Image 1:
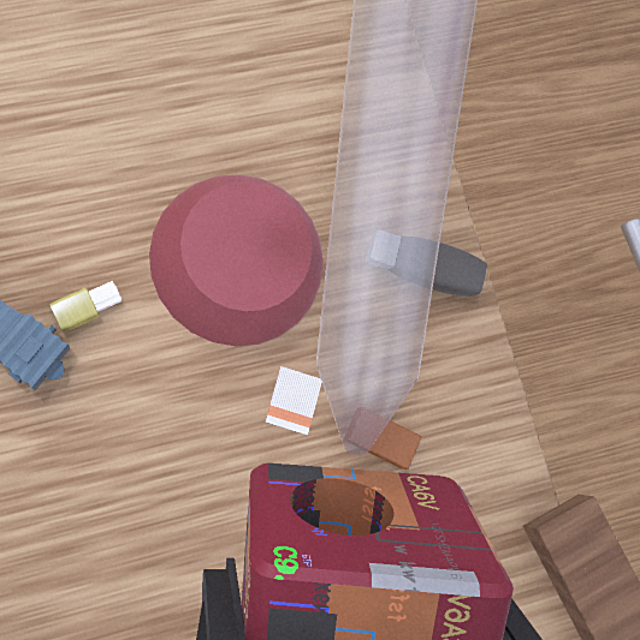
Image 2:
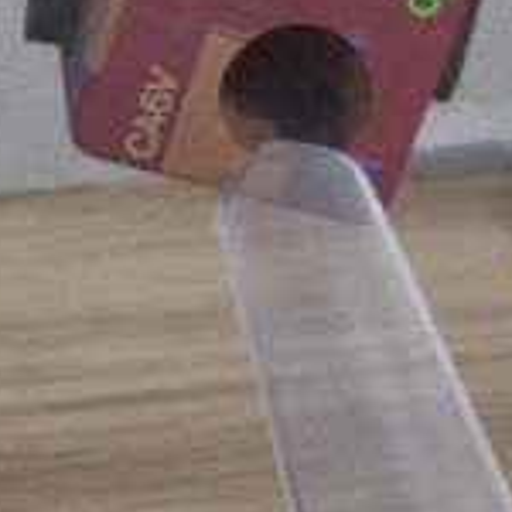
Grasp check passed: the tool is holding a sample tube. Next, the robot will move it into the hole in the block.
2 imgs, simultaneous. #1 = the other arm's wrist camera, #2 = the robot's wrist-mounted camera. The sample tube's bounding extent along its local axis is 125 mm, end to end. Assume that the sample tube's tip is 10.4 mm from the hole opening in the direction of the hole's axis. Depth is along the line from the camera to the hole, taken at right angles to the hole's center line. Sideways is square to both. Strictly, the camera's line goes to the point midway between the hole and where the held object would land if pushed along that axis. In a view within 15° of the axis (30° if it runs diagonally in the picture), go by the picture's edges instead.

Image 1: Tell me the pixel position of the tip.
[356, 448]
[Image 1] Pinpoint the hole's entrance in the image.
[341, 505]
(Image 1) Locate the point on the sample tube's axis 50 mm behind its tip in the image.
[387, 208]
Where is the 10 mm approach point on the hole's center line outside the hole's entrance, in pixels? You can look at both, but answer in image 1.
[346, 462]
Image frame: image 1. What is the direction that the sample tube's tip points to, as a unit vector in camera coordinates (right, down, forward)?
[-0.04, 0.95, 0.32]
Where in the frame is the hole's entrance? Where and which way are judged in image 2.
[295, 96]
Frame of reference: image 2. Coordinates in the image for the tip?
[275, 158]
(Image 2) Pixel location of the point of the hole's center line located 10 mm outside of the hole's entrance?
[307, 125]
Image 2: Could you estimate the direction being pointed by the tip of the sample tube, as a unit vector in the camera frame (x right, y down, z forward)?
[-0.02, -0.32, 0.95]
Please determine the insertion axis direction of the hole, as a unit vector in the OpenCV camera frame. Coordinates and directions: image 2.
[-0.02, -0.32, 0.95]
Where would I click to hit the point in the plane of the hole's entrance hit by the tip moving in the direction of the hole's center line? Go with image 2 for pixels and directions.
[264, 126]
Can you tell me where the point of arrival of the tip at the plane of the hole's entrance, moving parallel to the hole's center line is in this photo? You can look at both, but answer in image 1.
[350, 491]
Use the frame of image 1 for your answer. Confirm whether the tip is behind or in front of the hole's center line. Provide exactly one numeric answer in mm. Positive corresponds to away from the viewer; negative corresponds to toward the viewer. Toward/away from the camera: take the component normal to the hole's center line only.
+6
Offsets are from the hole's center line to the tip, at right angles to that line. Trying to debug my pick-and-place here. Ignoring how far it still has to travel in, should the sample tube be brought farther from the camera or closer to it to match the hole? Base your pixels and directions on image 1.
Closer
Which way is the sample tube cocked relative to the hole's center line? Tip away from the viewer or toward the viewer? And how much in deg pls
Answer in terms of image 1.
0 degrees
